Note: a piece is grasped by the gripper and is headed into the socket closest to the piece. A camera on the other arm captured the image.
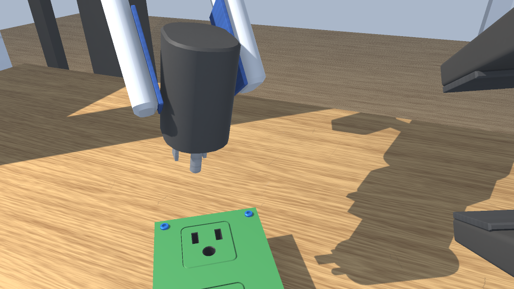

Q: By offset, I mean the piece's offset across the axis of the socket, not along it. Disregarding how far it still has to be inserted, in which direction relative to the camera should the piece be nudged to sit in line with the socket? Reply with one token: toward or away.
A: away

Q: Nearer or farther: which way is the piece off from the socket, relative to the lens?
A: Nearer

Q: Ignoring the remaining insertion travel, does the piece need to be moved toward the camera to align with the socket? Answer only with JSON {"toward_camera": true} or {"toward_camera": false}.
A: {"toward_camera": false}

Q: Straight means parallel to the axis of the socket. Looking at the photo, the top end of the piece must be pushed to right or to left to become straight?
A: left

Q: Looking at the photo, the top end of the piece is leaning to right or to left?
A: right

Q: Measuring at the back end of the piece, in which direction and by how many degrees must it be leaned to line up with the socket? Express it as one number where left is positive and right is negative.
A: +8°

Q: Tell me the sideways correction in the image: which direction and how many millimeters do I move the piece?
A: Right, 3.8 mm

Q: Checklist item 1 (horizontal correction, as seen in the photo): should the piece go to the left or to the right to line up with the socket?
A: Right

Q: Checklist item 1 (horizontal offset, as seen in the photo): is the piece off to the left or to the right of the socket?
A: Left

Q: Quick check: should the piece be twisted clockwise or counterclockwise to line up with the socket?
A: clockwise

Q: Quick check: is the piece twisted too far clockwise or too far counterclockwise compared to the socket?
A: counterclockwise

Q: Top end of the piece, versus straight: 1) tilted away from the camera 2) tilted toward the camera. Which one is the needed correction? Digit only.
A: 1

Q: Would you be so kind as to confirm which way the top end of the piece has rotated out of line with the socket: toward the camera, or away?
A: Toward

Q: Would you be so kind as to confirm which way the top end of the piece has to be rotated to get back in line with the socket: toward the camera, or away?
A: Away
